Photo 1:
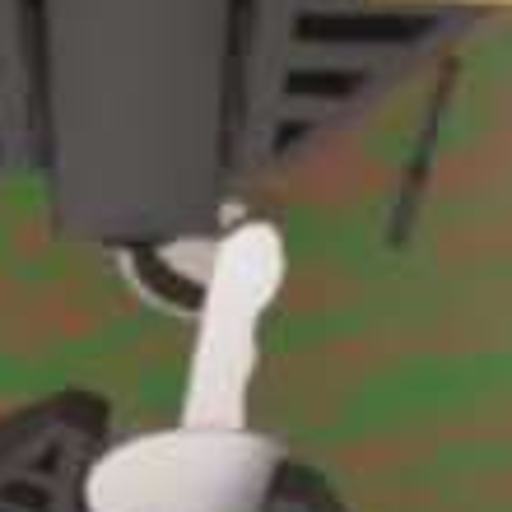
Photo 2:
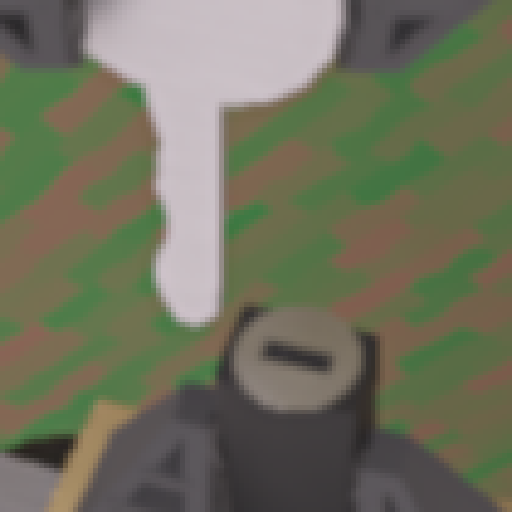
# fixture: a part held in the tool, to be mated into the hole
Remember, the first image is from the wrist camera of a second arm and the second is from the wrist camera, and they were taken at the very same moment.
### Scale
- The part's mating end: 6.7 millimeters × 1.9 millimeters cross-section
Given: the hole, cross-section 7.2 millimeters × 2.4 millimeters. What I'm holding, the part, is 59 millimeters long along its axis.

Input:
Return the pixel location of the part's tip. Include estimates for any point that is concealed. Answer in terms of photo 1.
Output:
(259, 218)
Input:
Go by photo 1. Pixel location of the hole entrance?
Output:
(136, 198)
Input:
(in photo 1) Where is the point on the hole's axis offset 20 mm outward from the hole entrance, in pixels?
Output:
(135, 335)
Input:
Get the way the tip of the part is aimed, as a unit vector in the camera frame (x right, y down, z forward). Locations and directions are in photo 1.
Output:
[0.09, -0.64, -0.76]
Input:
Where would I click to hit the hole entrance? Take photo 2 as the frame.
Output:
(297, 357)
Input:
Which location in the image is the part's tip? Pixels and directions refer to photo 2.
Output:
(189, 314)
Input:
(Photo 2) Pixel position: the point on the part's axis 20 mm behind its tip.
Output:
(186, 185)
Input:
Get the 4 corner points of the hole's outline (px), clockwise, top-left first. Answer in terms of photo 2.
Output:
(266, 339), (335, 355), (328, 374), (259, 358)
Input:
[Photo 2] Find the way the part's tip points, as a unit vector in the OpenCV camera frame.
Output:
[-0.01, 0.67, 0.74]
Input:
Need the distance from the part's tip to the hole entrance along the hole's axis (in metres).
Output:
0.003
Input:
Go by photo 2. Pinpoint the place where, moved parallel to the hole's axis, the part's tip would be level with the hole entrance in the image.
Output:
(192, 330)
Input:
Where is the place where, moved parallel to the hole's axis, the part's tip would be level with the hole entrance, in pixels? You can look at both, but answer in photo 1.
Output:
(261, 198)
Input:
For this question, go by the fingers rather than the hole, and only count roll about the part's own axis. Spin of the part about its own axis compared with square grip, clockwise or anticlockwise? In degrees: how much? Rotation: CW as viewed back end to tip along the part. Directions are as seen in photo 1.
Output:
20 degrees clockwise
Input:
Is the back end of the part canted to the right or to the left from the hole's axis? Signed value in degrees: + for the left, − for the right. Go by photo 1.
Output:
5
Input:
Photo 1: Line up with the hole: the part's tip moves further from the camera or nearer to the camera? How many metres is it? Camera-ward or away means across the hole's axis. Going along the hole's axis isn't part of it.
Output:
0.001 m nearer
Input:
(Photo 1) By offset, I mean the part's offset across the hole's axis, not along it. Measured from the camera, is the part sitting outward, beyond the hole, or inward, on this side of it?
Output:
Outward
